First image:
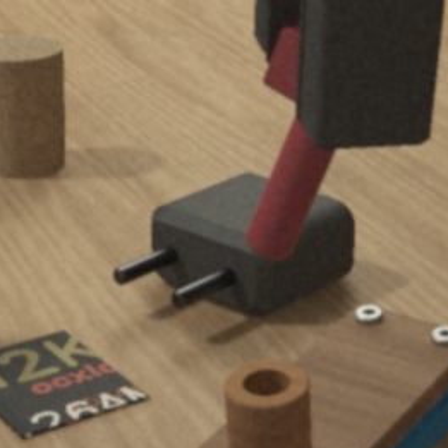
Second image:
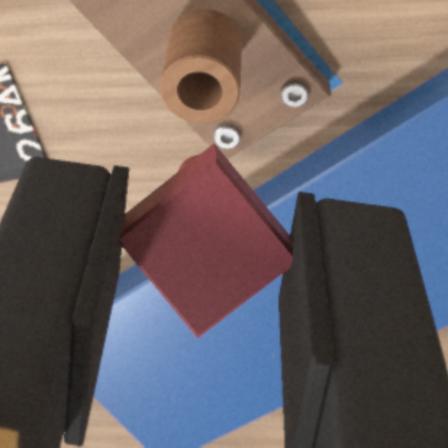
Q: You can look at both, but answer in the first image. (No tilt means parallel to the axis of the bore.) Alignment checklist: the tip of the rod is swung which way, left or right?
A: left
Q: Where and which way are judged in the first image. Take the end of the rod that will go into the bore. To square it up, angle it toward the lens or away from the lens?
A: Away from the lens
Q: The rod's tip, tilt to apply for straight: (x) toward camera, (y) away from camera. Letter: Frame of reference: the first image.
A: y
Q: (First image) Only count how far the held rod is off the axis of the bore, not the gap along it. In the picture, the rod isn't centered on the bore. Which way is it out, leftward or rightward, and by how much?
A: Rightward, 1.1 mm
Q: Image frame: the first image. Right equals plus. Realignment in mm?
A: -1.1 mm
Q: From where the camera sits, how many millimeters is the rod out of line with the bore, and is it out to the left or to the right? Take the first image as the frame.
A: 1.1 mm, to the right
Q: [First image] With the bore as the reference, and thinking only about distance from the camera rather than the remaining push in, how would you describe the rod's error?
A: Closer to the camera than the target
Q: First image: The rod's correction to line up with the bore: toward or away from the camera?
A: Away
